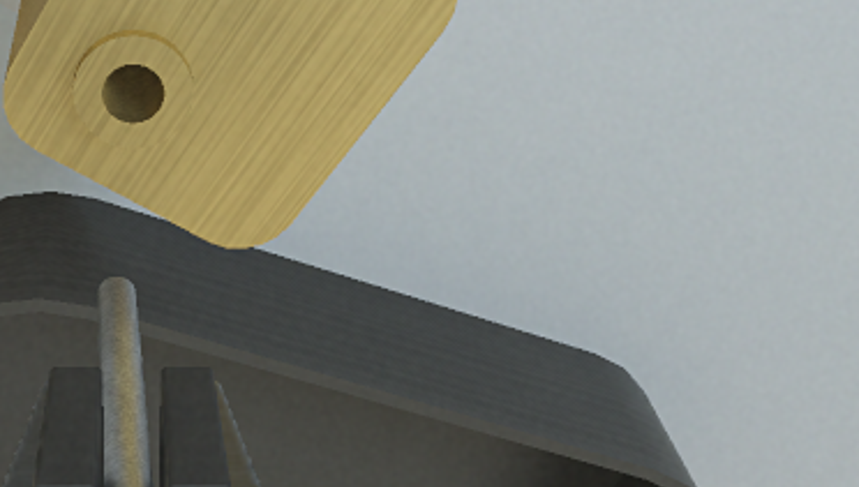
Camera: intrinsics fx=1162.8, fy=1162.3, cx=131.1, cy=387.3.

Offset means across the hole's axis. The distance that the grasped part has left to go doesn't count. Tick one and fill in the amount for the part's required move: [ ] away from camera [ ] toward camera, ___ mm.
Toward camera, 27 mm
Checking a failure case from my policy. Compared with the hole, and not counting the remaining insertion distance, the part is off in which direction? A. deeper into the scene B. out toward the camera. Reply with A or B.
A
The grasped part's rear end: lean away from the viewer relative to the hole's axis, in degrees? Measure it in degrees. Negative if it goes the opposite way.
-11
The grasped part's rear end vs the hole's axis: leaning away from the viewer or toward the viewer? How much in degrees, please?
Toward, 11°
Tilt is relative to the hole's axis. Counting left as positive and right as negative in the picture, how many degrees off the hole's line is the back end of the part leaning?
-2°
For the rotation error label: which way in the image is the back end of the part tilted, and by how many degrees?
Right, 2°
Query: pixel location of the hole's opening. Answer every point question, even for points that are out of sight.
x=133, y=94
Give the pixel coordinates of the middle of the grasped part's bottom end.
x=116, y=294
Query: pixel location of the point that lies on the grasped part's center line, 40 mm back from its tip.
x=125, y=450
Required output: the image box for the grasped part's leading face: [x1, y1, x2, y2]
[97, 276, 135, 311]
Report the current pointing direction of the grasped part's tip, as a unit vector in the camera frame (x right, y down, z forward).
[-0.03, -0.47, 0.88]
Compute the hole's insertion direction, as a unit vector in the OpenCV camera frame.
[0.00, -0.63, 0.78]
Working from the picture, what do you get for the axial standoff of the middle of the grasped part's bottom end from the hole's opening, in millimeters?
3 mm
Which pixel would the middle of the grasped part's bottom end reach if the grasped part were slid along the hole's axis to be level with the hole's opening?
x=116, y=281
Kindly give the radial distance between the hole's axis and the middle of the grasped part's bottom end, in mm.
27 mm
